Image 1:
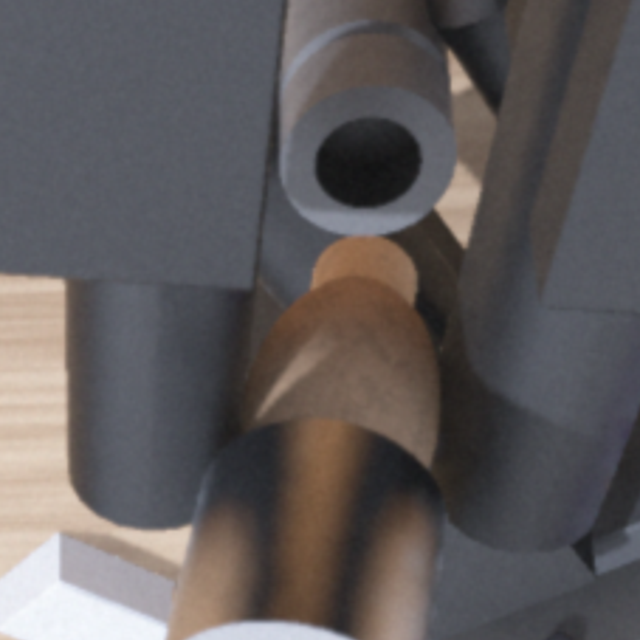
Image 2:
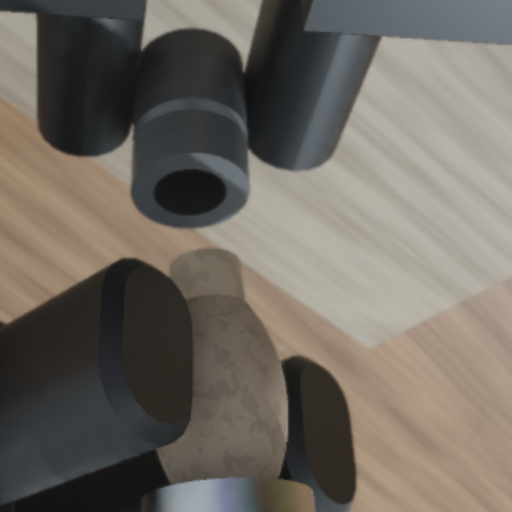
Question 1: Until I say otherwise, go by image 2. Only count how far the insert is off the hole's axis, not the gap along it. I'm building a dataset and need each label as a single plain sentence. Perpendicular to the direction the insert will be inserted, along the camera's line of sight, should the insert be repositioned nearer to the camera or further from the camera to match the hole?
It should be repositioned further from the camera.
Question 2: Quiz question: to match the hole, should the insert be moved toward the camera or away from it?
Away from it
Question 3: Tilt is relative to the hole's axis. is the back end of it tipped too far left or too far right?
right
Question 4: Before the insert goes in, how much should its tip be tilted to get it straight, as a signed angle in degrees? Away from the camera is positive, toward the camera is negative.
+8°
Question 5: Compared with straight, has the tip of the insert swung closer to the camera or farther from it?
closer
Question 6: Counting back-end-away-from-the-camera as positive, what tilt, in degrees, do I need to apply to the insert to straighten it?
-8 degrees
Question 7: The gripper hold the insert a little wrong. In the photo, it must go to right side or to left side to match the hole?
Left side
